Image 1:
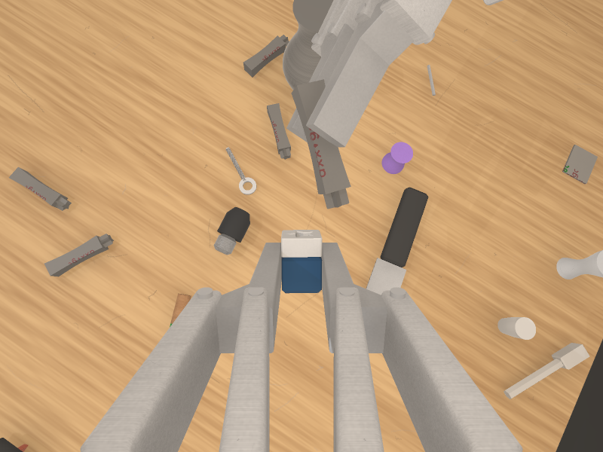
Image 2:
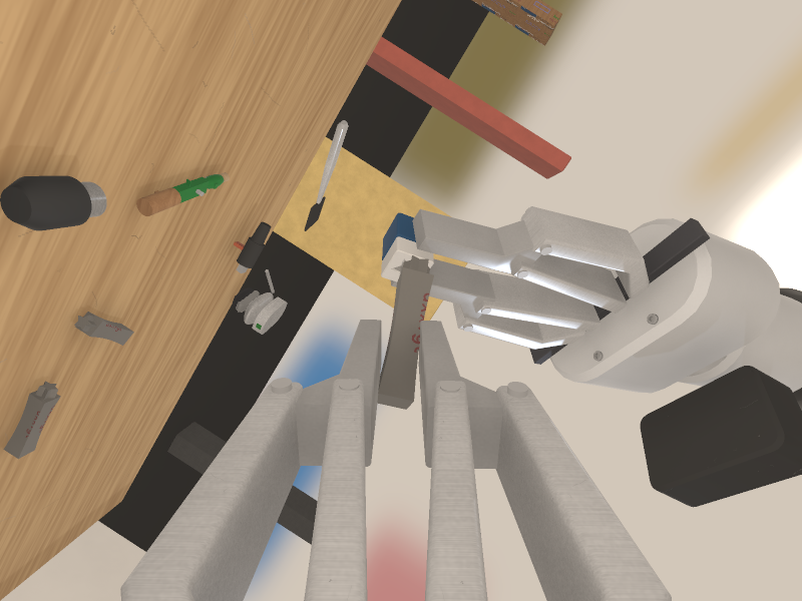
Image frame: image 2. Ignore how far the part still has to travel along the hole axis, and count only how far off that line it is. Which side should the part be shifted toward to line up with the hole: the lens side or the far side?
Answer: the far side

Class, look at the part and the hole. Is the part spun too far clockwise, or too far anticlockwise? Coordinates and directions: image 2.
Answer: anticlockwise

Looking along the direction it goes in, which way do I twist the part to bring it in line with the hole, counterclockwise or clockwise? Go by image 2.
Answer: Twist it 12.5° clockwise.

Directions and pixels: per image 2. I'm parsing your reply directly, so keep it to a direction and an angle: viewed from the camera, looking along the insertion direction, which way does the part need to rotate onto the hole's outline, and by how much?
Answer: clockwise 12.5°

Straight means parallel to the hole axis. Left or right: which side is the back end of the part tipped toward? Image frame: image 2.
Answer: Left

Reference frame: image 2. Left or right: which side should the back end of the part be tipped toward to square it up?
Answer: Right

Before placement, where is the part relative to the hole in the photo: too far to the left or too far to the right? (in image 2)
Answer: It's too far to the right.

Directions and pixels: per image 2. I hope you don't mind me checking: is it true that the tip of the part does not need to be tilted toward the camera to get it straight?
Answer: Yes
